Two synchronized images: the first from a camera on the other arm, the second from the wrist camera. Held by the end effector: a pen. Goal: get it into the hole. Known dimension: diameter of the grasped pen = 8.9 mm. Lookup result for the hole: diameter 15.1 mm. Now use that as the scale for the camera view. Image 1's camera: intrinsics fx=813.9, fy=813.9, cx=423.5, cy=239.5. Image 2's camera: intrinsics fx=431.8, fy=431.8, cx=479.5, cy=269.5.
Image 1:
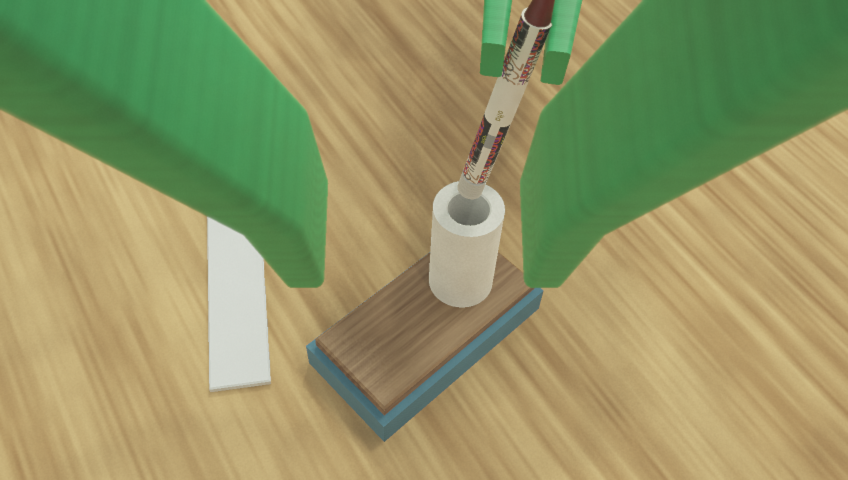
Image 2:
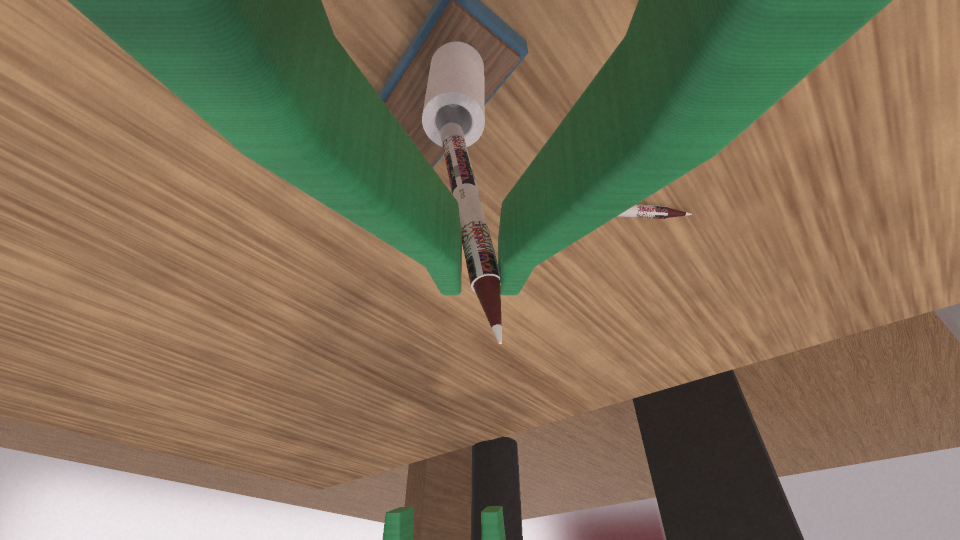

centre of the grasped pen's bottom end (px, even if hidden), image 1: (469, 190)
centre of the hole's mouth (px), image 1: (468, 207)
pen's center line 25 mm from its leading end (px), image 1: (487, 143)
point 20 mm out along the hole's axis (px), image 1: (473, 170)
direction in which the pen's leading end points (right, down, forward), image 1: [-0.19, 0.56, 0.81]
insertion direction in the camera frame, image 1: [-0.03, 0.59, 0.81]
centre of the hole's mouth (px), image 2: (453, 122)
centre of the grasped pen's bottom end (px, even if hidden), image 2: (451, 131)
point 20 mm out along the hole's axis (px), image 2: (451, 151)
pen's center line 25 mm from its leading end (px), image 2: (460, 170)
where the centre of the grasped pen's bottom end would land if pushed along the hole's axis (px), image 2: (451, 120)
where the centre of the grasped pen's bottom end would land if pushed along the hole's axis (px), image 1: (467, 205)

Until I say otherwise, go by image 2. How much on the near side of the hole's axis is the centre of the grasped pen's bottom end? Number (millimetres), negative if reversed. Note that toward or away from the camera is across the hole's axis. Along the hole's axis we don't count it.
0.8

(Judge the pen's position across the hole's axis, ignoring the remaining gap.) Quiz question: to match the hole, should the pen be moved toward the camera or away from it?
Away from it

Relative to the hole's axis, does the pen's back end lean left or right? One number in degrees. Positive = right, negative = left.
10

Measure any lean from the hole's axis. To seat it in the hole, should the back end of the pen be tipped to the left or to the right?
left

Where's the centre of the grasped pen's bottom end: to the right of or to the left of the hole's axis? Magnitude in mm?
left, 0.7 mm

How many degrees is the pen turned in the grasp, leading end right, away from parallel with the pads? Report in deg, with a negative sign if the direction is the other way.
-10

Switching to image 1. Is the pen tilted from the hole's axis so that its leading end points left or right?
left

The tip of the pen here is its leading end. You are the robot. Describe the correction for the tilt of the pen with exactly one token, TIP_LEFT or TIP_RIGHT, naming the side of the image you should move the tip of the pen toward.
TIP_RIGHT
